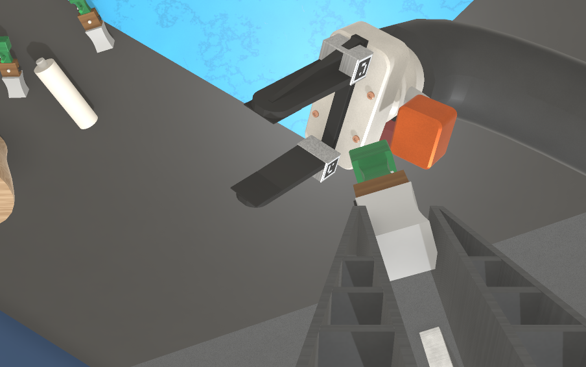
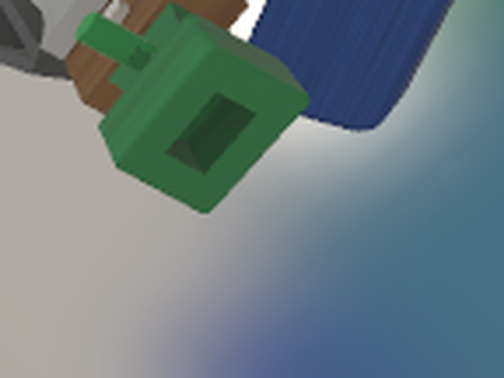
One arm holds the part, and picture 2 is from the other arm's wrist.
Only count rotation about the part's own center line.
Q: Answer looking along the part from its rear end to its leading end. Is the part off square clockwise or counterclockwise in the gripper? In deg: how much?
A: 19 degrees counterclockwise

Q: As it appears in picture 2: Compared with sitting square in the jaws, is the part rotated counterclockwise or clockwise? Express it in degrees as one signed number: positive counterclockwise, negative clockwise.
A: -19

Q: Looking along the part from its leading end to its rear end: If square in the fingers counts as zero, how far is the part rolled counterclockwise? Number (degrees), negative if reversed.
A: -19

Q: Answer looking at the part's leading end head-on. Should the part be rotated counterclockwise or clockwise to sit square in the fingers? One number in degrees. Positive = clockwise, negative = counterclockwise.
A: -19
